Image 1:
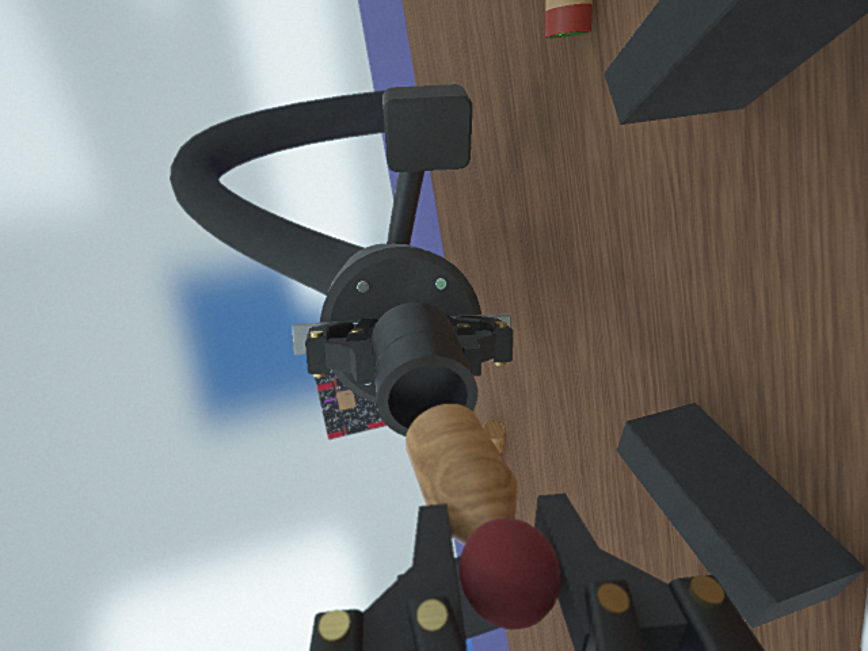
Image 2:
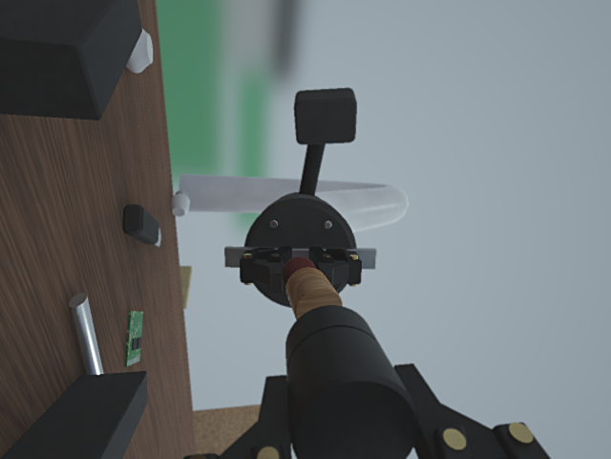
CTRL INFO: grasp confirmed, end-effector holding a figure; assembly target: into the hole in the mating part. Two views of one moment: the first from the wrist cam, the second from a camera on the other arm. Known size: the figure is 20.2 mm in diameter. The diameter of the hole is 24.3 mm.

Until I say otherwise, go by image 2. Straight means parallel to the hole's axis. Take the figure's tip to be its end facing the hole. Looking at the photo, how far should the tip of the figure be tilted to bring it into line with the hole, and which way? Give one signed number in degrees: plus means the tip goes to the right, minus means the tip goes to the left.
-6°

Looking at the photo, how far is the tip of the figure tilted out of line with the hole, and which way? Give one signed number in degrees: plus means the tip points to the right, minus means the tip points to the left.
6°

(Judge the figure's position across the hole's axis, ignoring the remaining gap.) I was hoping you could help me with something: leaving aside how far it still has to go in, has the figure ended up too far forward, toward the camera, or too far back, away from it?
forward

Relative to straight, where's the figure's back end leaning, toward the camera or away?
It's leaning toward the camera.

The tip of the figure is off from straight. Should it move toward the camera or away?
toward

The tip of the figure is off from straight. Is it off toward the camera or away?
away
